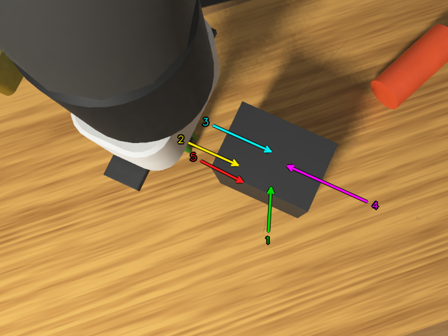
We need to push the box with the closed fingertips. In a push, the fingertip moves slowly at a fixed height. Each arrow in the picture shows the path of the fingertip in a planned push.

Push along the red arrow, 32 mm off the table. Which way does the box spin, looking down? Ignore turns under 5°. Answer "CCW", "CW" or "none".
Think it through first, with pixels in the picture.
The push goes from [201, 161] to [242, 181].
In the picture, it goes mostly right.
The center of mass is at [272, 165].
The push's line passes below the center of mass.
Pushing right, below the center of mass, turns it counterclockwise.
Answer: CCW
